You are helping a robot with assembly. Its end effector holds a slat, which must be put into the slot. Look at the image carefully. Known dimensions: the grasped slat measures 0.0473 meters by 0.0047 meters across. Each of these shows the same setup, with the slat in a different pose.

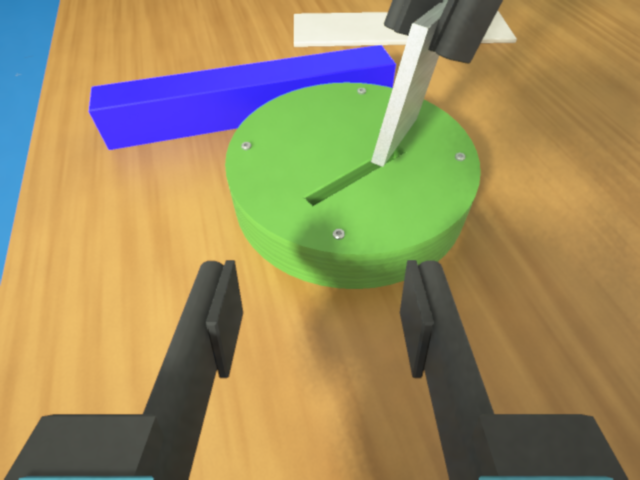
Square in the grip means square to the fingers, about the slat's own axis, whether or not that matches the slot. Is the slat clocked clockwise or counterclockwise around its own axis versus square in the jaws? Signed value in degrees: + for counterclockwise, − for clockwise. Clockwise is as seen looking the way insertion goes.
26
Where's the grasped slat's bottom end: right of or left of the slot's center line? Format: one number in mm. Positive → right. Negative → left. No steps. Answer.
14
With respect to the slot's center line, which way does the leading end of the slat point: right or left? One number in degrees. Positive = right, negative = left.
-9
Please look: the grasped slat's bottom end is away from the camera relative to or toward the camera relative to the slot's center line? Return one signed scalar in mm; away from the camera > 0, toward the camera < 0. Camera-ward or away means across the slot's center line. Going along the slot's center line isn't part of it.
15
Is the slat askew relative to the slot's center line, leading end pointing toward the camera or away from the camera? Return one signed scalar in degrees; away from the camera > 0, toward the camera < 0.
-10
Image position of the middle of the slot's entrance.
(357, 173)
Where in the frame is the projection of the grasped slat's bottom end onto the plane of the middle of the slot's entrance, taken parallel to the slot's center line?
(393, 151)
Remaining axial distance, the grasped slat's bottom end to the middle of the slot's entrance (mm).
7 mm

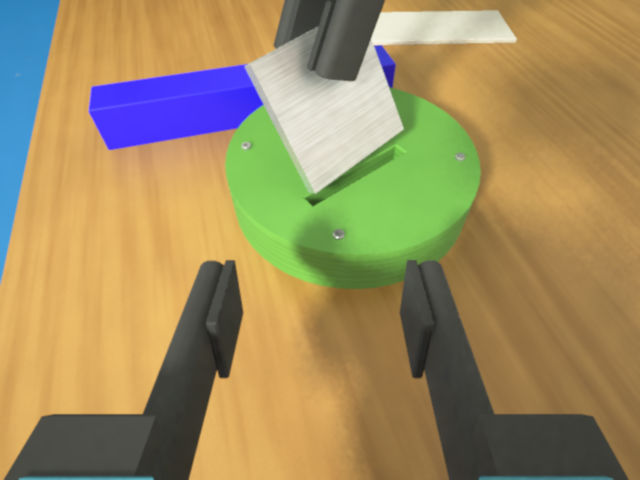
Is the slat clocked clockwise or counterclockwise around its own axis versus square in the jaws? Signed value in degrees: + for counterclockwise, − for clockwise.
2
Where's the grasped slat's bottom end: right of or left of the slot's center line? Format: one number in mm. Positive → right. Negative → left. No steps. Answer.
0
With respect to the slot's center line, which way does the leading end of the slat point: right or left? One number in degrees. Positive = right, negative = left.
26
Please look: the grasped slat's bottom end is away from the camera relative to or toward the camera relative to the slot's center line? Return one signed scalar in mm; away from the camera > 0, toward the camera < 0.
0
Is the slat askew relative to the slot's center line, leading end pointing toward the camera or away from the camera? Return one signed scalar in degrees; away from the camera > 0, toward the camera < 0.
-20
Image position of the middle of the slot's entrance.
(357, 173)
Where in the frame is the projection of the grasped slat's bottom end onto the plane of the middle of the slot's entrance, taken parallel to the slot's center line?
(357, 173)
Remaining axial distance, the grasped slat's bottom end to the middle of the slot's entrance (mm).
7 mm

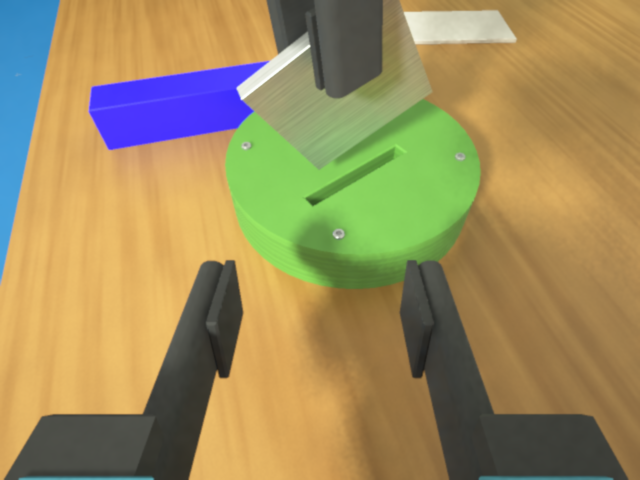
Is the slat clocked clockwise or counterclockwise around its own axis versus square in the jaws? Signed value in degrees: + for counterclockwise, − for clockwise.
-18
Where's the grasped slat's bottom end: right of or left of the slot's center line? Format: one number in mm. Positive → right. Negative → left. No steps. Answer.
4
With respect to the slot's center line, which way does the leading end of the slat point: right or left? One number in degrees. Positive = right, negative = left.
23
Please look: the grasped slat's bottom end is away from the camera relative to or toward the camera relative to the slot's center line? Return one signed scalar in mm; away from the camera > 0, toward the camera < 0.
1
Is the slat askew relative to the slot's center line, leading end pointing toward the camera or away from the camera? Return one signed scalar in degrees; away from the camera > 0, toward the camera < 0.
24
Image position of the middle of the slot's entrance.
(357, 173)
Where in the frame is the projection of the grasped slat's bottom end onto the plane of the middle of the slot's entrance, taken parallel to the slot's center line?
(366, 172)
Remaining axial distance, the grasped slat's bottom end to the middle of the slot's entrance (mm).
21 mm

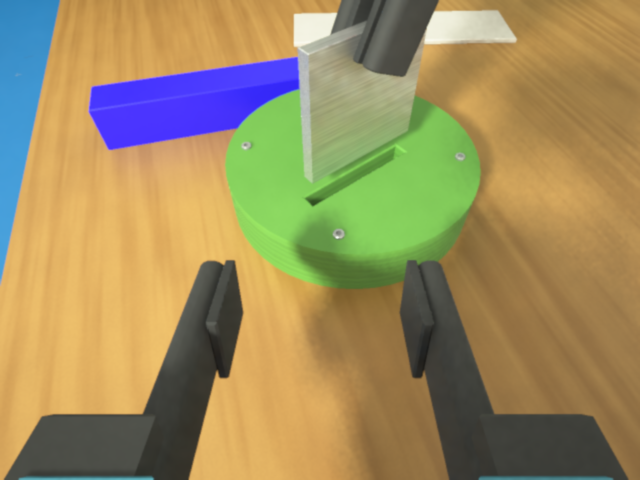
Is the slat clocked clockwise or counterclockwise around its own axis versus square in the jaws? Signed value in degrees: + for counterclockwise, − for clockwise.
0
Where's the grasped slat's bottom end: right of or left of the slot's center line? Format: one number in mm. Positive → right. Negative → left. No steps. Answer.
0
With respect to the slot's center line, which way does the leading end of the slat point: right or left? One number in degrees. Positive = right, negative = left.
0
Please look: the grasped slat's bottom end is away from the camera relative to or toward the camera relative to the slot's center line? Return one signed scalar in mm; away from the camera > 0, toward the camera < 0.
0
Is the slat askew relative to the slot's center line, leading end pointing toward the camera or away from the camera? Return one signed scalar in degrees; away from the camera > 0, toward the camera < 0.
0
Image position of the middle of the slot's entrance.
(357, 173)
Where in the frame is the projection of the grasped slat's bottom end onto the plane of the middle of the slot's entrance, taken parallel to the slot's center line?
(357, 173)
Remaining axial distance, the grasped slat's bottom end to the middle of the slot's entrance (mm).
10 mm

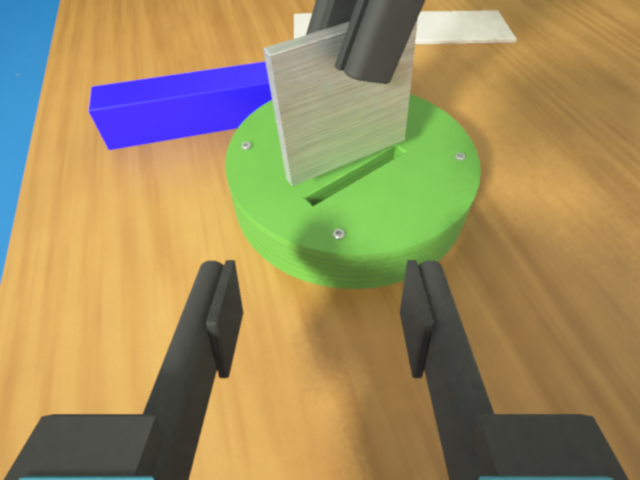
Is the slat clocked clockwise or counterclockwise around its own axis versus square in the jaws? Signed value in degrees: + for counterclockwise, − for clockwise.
-10
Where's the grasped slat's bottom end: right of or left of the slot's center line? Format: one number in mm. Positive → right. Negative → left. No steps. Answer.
-4
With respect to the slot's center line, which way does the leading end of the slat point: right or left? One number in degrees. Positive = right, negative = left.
3
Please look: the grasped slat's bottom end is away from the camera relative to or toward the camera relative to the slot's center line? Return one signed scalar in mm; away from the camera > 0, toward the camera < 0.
-5
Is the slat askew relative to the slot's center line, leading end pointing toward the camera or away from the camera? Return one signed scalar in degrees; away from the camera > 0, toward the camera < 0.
-1
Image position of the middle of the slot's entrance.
(357, 173)
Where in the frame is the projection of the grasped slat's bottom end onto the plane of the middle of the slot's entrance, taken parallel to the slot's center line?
(346, 181)
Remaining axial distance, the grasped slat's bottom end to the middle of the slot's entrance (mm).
12 mm

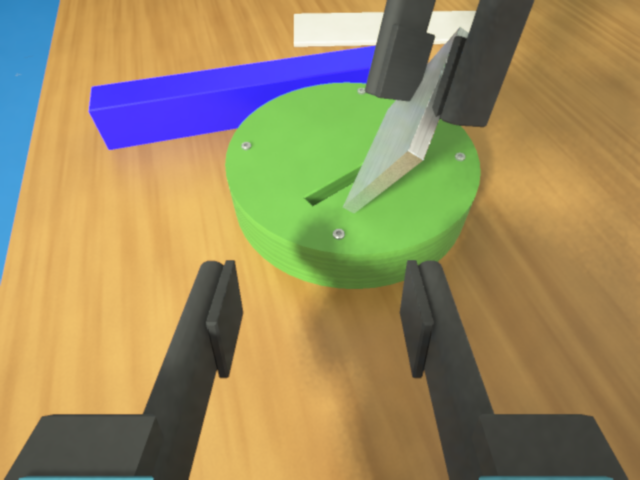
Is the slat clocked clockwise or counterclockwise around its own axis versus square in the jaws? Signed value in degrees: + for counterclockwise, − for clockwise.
31
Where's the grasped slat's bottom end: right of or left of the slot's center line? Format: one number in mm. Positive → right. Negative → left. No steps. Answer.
5
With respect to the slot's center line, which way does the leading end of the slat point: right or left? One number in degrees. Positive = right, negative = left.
-21
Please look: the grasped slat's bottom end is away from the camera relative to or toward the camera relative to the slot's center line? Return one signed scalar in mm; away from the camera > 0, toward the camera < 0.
0
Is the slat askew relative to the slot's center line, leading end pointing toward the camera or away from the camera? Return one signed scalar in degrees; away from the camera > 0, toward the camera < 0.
21
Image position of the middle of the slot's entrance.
(357, 173)
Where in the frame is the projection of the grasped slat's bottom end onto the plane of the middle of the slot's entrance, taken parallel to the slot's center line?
(369, 174)
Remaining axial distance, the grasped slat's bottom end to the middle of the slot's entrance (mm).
8 mm

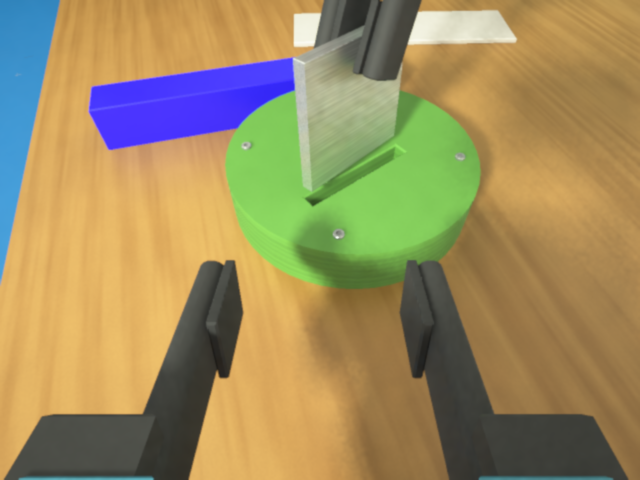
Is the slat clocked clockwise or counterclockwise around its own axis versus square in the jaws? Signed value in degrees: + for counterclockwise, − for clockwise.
-10
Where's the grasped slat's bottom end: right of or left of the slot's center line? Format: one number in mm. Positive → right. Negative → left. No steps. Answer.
-3
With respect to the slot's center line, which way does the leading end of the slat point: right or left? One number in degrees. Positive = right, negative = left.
2
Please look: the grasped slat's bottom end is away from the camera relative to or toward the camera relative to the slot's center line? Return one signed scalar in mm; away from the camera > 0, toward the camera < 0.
2
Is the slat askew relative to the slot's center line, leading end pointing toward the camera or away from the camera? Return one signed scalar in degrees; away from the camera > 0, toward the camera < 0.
-4
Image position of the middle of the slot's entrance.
(357, 173)
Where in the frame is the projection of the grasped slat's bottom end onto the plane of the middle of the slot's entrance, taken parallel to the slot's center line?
(350, 169)
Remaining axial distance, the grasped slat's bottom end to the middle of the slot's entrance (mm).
5 mm

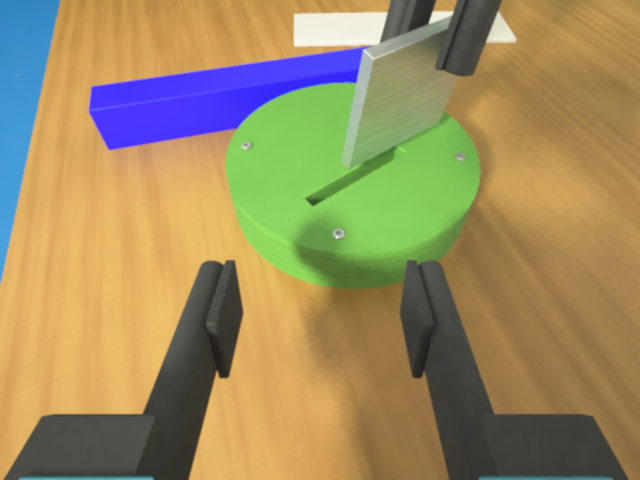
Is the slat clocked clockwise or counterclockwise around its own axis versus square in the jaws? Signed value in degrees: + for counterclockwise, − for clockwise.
-21
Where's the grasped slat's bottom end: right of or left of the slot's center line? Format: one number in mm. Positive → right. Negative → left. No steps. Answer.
12
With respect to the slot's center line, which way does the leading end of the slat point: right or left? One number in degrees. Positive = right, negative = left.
-7
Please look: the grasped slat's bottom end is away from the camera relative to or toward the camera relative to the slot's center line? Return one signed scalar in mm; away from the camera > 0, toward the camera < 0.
12
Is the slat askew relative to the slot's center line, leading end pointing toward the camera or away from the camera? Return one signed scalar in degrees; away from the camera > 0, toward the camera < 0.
7
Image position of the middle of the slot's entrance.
(357, 173)
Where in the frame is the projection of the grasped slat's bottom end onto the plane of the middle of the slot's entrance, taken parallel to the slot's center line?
(389, 156)
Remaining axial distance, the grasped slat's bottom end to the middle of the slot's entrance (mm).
8 mm
